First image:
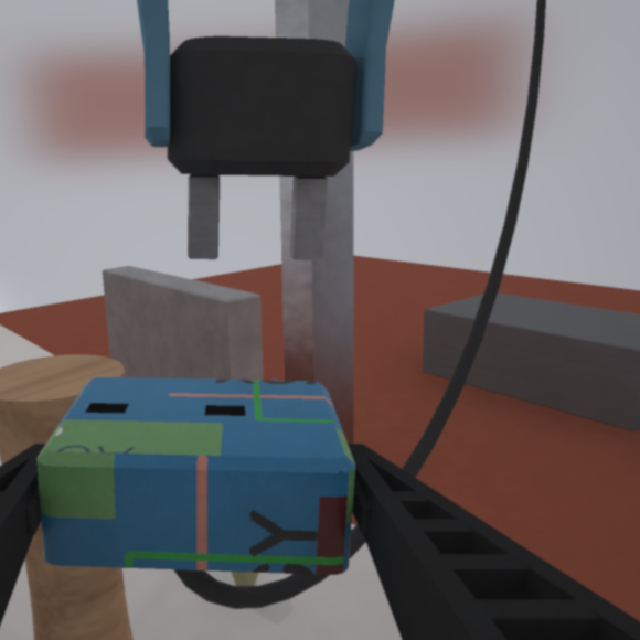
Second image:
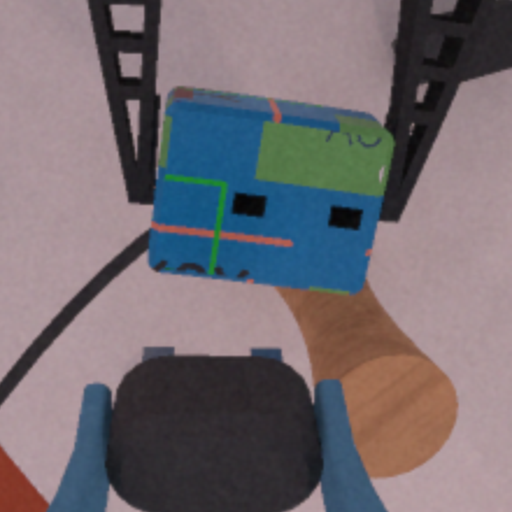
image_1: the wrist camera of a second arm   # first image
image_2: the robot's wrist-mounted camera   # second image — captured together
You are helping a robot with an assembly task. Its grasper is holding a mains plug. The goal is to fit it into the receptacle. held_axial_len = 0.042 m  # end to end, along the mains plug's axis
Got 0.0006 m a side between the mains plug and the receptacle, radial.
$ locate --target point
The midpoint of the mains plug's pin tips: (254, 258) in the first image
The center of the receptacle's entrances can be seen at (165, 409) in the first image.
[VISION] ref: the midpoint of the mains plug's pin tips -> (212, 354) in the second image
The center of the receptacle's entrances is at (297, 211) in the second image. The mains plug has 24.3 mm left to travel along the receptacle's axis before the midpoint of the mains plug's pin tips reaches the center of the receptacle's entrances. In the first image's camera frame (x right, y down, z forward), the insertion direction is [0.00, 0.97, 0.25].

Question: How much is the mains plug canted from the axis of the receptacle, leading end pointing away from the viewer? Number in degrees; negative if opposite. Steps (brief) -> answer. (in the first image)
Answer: If it were straight, the mains plug would be seen about 81° from end-on
It's seen about 82° from end-on
Its tail end leans 82 - 81 = 1° away from the viewer, so its leading end points toward the viewer
Answer: -1
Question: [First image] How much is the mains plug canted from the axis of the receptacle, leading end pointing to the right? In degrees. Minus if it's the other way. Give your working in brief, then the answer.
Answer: Leading end at (254, 258)
30 mm back along its center line: (259, 110)
If it were straight, that would be at (257, 110)
The difference has a component of 2.6 px to the right
At about 4.99 px/mm, that's 2.6 / 4.99 = 0.5 mm
Its tail end leans asin(0.5 / 30) = 1° that way, so its leading end points to the left
Answer: -1
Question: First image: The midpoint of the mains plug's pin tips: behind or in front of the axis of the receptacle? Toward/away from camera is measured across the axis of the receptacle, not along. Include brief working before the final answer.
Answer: The first image: leading end at (254, 258), receptacle at (165, 409)
The second image: leading end at (212, 354), receptacle at (297, 211)
Let g be the gap along the axis, d the offset away from the first image's camera, and s the offset to the right in the first image
s ≈ 17.4 mm
In the first image it looks 31.2 mm out along the axis: 0.93 g + 0.36 d - 0.03 s = 31.2
In the second image it looks 21.6 mm out along the axis: 0.34 g + 0.84 d - 0.43 s = 21.6
Solving: g = 24.6 mm, d = 24.7 mm
Answer: behind
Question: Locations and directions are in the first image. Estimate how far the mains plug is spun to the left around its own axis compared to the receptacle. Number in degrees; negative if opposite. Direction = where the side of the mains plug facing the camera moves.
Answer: -7
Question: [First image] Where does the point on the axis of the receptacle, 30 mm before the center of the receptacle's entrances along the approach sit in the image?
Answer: (163, 248)
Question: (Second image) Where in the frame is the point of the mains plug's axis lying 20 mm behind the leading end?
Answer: (213, 406)
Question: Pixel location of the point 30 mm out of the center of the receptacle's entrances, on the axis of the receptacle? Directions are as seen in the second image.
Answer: (316, 261)
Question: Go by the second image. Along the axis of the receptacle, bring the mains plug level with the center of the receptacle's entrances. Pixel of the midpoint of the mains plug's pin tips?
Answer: (209, 305)
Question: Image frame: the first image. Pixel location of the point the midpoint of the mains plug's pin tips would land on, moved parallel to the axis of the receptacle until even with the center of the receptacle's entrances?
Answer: (252, 368)
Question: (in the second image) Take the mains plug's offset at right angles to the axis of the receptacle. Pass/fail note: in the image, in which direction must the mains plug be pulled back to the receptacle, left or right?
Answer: Right
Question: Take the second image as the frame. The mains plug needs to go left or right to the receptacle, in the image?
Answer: Right
